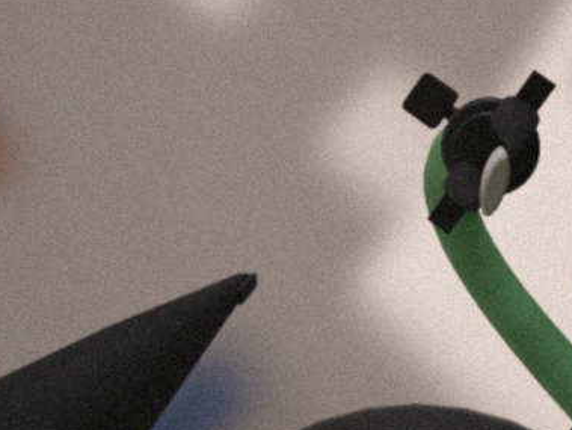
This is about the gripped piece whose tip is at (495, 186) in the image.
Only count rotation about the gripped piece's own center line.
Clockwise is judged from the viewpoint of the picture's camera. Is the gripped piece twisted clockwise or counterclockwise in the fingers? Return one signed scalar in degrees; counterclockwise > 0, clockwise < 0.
17.6

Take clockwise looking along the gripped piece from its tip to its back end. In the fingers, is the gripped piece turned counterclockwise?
yes

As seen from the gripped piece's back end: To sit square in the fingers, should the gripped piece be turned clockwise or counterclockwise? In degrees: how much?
counterclockwise, 17.6°

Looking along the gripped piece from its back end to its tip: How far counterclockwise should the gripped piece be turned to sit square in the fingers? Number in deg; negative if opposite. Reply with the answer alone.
17.6
